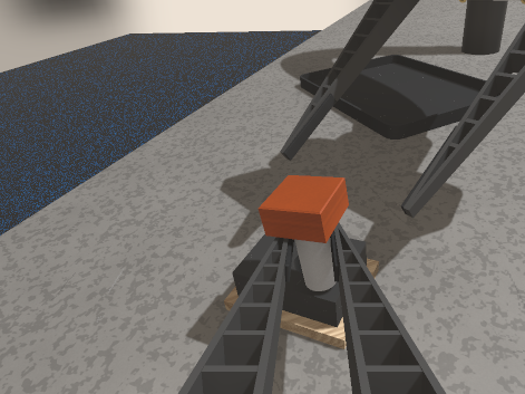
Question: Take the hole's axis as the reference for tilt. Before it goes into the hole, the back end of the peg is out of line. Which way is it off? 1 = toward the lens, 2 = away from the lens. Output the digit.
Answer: 2

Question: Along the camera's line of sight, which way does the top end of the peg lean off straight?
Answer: Away from the camera

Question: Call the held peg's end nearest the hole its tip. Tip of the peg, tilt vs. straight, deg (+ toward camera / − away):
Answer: 3°

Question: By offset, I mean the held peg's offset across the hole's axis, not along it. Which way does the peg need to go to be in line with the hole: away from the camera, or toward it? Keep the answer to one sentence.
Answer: It needs to go away from the camera.

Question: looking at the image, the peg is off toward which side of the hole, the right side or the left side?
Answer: the right side

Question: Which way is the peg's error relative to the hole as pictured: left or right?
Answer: Right

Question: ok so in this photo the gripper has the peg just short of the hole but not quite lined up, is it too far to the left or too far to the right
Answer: too far to the right

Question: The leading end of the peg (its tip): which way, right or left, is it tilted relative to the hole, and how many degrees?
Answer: Right, 5°
